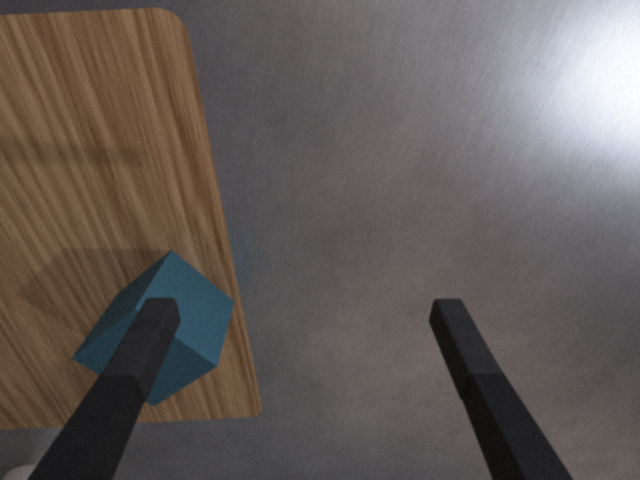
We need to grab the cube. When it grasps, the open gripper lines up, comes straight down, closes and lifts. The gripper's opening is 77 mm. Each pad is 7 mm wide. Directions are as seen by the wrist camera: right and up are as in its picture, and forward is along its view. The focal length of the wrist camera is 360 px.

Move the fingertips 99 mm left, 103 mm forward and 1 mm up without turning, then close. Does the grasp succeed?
No.
